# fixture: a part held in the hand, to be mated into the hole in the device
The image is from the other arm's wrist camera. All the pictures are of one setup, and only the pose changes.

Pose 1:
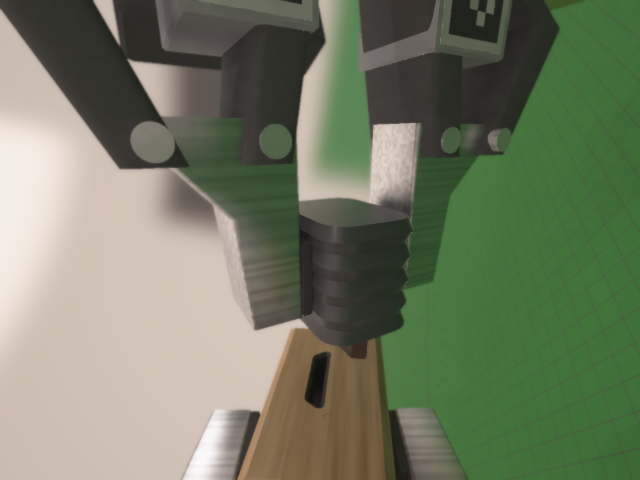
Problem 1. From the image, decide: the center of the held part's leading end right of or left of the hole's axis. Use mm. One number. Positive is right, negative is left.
5
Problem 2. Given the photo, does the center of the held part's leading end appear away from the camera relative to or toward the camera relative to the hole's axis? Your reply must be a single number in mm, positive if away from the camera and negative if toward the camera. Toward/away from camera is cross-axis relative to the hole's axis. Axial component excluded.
-1
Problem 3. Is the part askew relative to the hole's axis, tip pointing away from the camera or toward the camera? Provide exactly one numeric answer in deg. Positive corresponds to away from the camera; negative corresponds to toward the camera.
0.0

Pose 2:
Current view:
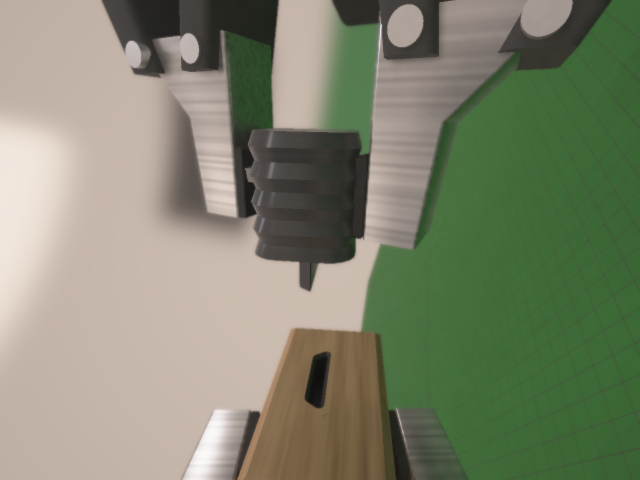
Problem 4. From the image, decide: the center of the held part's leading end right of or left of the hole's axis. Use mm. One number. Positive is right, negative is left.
-2
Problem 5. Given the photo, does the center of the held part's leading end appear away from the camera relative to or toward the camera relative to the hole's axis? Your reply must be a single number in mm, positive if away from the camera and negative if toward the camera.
2
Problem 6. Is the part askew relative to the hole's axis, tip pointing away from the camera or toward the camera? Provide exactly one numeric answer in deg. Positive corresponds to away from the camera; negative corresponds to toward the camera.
2.3

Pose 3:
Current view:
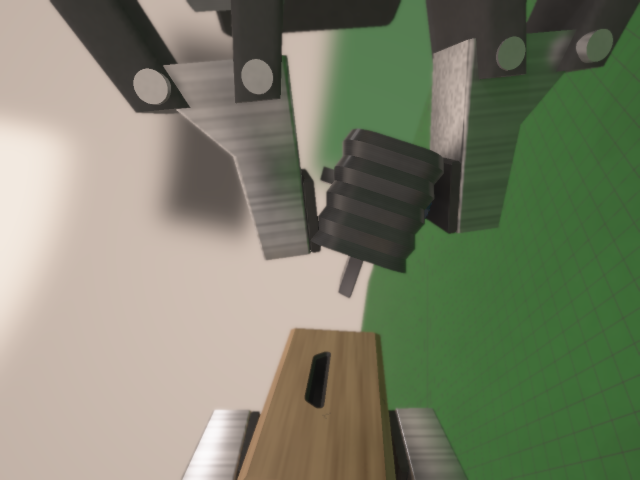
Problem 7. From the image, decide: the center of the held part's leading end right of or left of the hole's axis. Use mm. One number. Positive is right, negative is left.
6
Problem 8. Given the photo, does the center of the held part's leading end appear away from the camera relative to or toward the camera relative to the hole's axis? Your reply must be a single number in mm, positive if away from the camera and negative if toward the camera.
0
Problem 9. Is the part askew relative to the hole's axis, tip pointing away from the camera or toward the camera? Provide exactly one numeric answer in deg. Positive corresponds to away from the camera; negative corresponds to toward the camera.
-12.5

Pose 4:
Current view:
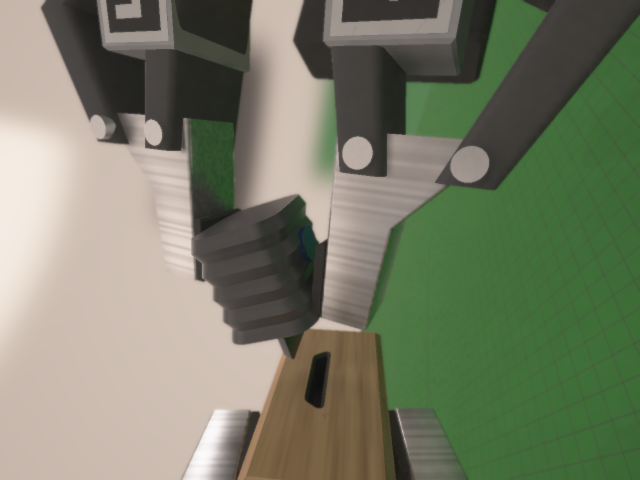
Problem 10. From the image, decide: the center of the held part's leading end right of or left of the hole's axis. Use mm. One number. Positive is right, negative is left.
-5
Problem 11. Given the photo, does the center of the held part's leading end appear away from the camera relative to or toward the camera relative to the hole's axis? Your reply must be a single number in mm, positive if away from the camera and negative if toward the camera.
0
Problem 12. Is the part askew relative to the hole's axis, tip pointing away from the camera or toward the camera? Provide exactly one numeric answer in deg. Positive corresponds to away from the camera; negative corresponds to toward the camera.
-2.1

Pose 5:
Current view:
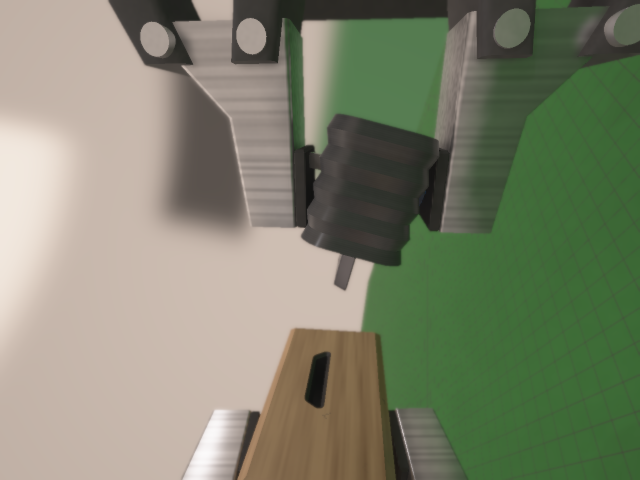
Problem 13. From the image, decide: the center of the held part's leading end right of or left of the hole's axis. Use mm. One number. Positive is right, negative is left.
5
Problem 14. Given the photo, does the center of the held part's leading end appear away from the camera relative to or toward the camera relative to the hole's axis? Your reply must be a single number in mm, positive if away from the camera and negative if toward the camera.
0
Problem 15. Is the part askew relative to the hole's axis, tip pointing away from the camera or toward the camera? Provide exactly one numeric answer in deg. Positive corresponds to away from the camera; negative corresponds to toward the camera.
-1.7

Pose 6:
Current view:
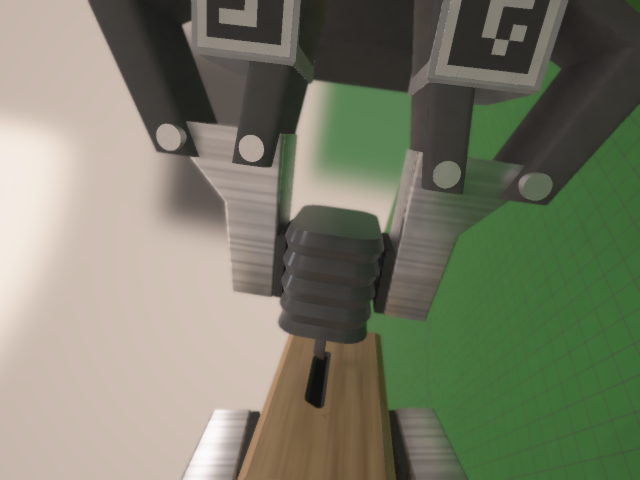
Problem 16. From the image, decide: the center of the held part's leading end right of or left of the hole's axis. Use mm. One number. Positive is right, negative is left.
1
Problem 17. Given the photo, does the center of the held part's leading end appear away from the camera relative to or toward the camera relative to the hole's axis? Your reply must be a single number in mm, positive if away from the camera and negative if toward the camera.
4
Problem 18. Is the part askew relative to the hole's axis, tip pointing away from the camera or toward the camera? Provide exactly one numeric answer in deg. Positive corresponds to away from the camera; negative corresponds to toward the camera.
0.8

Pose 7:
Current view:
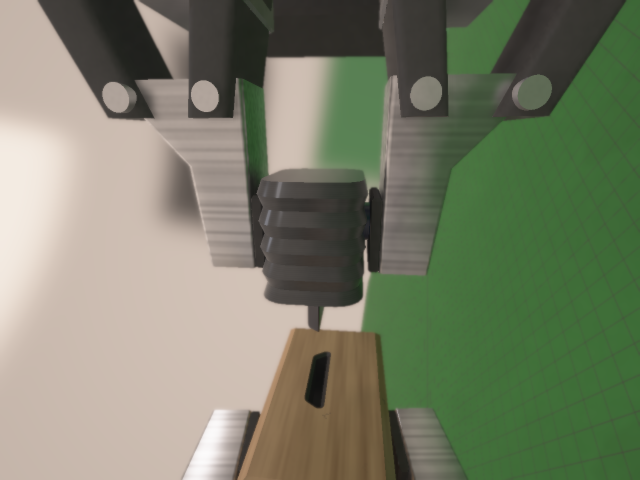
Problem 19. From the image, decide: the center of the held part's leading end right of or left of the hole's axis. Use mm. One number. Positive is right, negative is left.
0
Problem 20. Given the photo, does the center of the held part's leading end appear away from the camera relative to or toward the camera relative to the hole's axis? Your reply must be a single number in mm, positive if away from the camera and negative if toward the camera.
0
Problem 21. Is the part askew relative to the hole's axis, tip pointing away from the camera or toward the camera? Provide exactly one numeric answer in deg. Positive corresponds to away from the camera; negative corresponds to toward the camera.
0.0
